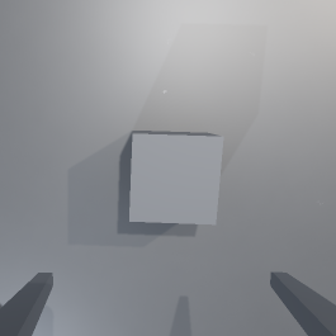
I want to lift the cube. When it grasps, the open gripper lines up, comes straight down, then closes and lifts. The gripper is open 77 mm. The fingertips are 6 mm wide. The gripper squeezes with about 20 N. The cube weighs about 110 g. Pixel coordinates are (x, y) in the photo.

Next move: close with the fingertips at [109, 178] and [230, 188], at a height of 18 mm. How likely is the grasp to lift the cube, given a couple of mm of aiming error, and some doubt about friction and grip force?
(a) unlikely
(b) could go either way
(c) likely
c
